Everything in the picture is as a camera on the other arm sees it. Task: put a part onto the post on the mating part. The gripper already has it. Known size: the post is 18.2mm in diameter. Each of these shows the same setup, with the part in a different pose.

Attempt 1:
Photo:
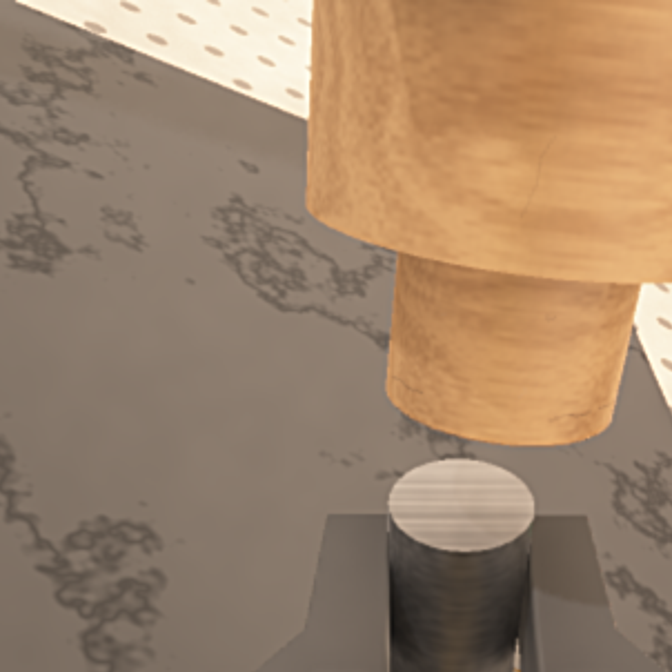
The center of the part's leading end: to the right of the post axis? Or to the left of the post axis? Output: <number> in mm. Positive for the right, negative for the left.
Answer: 3

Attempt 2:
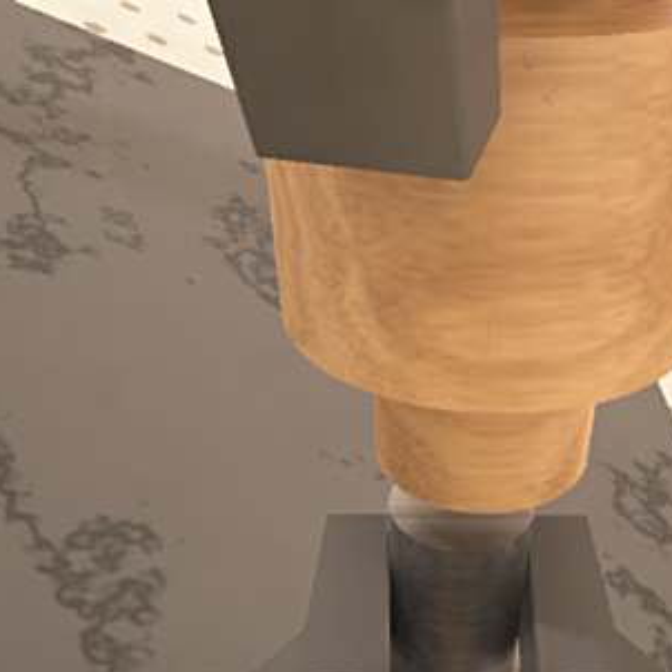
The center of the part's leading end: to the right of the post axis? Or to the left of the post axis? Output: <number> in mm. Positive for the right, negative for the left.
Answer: 2

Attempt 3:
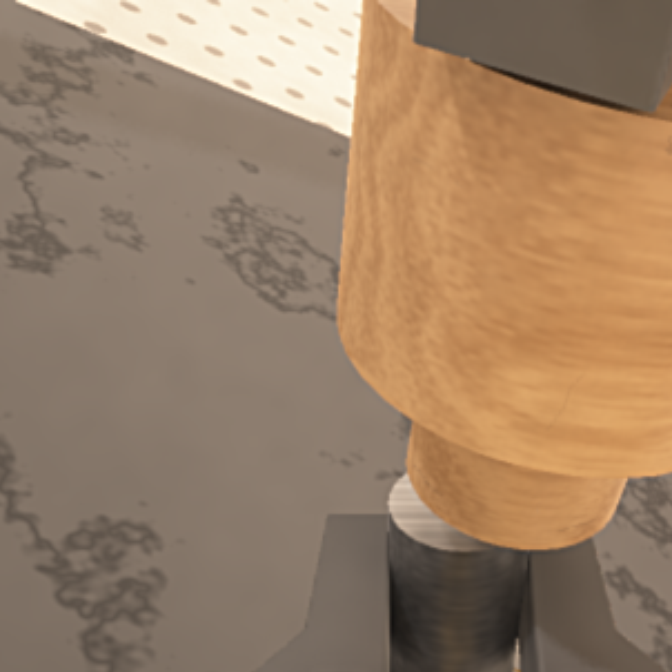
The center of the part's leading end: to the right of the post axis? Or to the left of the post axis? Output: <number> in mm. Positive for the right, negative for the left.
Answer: 6
